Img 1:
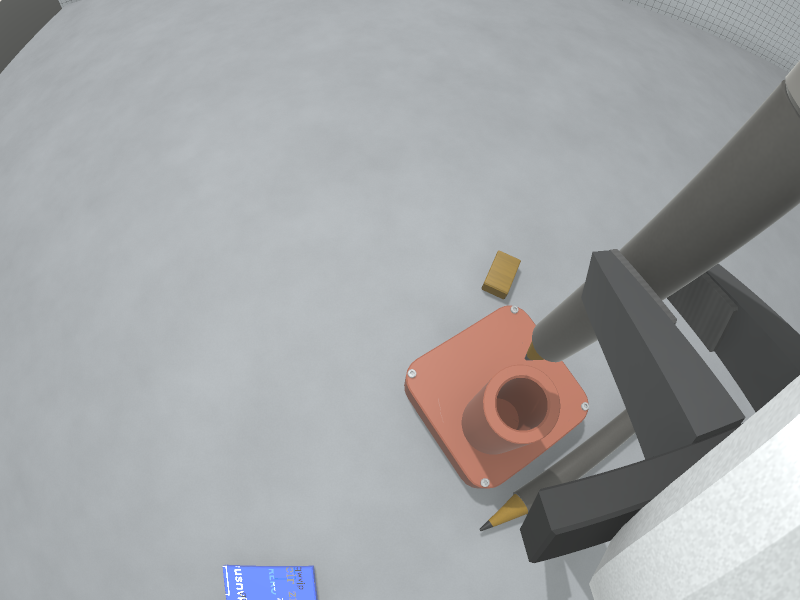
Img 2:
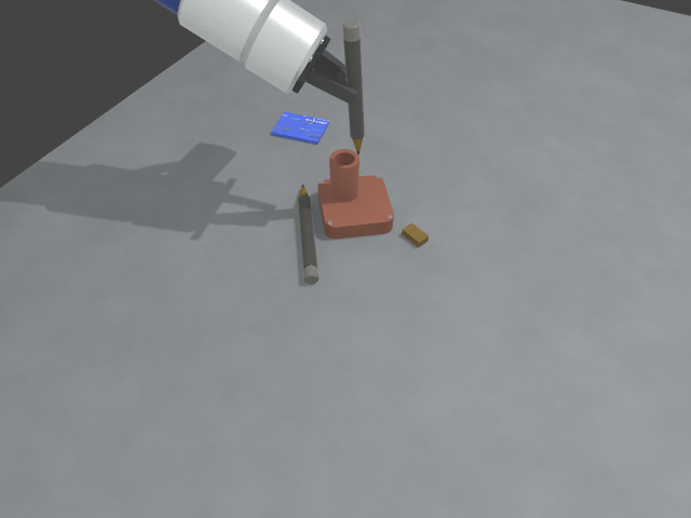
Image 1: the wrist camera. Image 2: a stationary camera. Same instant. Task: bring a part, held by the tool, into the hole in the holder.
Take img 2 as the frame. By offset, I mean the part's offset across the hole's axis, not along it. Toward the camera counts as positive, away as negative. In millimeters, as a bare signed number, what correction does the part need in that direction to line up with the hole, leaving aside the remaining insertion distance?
-5.3
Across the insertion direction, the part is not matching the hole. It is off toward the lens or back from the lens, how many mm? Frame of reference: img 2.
Toward the lens, 5.3 mm.
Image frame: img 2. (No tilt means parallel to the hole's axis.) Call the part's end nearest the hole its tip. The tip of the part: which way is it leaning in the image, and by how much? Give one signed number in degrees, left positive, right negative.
-4°
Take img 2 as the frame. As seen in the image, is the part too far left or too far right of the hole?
Too far right
